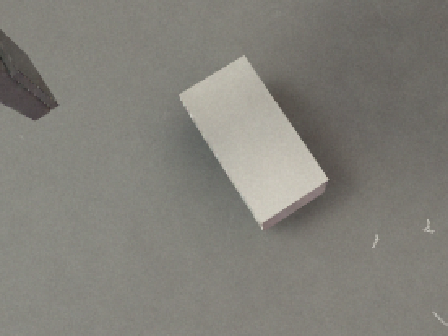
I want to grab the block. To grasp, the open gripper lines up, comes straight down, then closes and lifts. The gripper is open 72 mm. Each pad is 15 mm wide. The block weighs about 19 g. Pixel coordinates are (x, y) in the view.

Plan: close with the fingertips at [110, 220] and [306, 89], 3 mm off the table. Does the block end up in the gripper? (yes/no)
yes
